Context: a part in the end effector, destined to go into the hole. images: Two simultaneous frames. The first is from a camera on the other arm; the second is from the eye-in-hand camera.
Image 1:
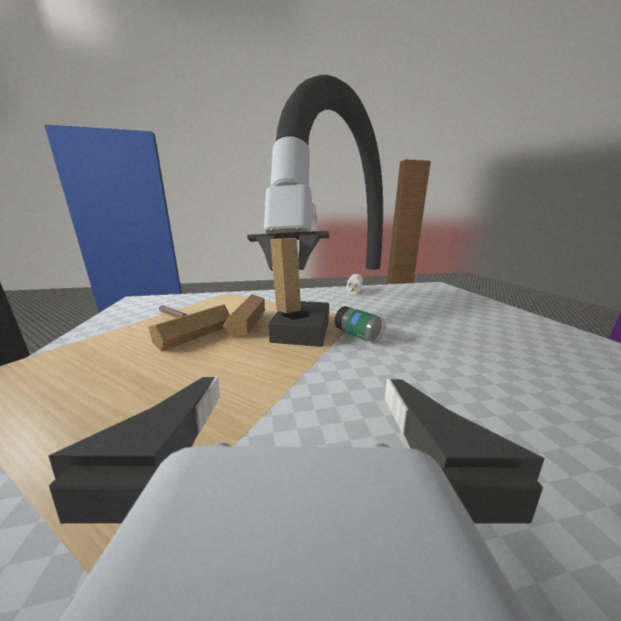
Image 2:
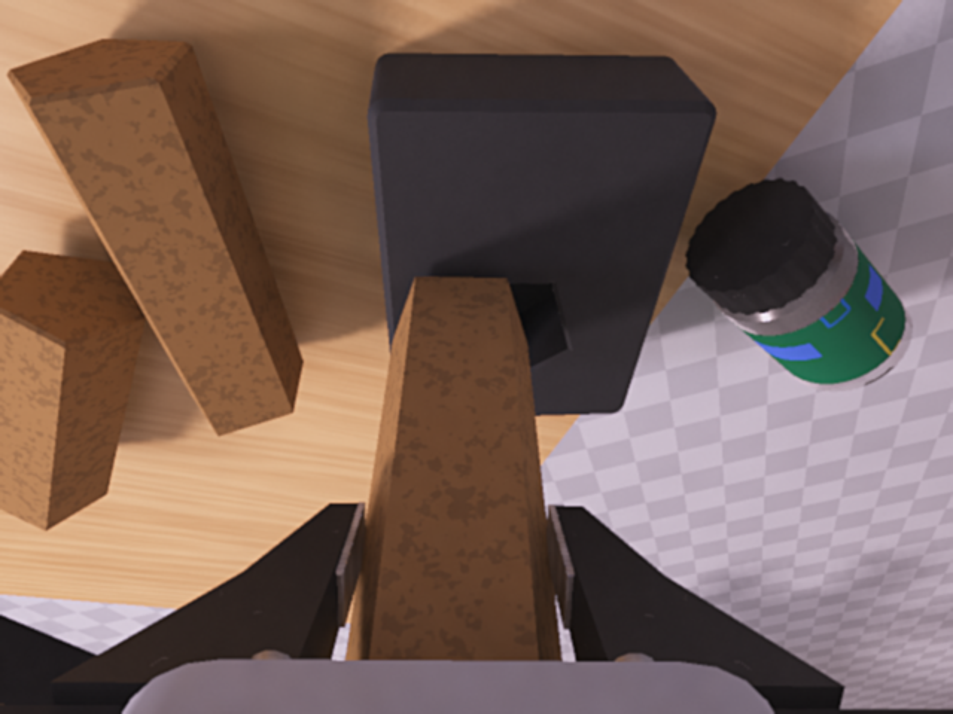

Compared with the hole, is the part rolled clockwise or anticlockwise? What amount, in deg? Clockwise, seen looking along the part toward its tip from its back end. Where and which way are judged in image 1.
0°
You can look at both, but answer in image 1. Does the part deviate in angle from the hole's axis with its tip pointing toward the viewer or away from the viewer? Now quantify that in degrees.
3° toward
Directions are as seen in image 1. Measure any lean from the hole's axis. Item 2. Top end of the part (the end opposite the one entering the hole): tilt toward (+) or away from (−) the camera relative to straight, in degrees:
-3°
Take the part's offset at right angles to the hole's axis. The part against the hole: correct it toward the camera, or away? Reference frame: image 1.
toward the camera
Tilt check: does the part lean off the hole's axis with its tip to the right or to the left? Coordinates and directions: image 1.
Right
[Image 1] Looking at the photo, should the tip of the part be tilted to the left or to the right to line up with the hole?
To the left.
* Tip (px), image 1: (289, 309)
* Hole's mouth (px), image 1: (296, 314)
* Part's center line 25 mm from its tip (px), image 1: (288, 291)
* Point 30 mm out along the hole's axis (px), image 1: (295, 292)
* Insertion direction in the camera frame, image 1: [-0.01, 0.94, 0.34]
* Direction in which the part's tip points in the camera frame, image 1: [0.05, 0.96, 0.29]
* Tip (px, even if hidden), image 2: (460, 323)
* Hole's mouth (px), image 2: (499, 335)
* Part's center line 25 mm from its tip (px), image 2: (459, 396)
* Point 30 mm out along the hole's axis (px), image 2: (512, 426)
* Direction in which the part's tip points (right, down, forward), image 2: [0.00, -0.66, 0.75]
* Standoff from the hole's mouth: 3.0 mm
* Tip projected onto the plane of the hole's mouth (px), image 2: (459, 315)
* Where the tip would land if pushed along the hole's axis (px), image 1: (289, 311)
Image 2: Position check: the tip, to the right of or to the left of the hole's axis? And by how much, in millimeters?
9.6 mm left
